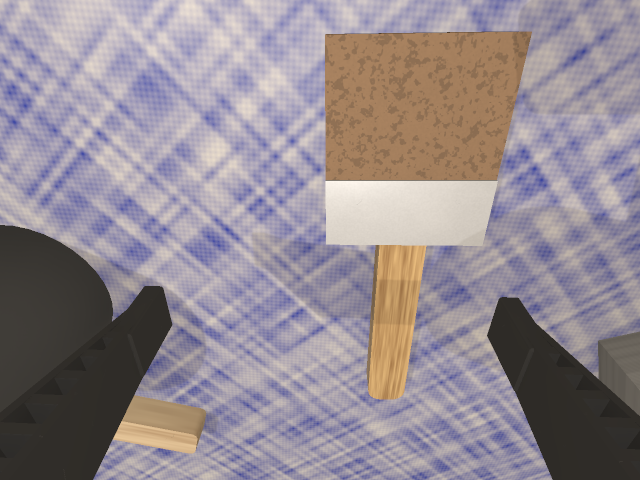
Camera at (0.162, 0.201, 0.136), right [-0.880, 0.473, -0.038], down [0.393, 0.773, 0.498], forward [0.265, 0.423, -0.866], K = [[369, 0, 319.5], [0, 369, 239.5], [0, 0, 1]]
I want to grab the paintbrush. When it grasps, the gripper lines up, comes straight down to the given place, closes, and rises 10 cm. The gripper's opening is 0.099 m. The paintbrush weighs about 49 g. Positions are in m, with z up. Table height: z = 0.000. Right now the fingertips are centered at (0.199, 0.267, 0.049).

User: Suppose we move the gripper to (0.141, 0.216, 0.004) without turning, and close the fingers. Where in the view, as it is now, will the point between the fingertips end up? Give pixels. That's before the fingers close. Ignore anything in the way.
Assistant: (417, 40)

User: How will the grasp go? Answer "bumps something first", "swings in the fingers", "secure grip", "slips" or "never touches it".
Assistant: secure grip

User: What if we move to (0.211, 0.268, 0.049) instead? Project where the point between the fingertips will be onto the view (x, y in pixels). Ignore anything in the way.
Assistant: (294, 327)

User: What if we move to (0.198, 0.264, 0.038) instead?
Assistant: (325, 283)

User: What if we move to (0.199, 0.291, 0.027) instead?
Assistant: (358, 317)

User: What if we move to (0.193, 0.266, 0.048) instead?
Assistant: (342, 300)

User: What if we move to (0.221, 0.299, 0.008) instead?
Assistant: (319, 316)

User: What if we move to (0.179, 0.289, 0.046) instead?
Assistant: (412, 330)
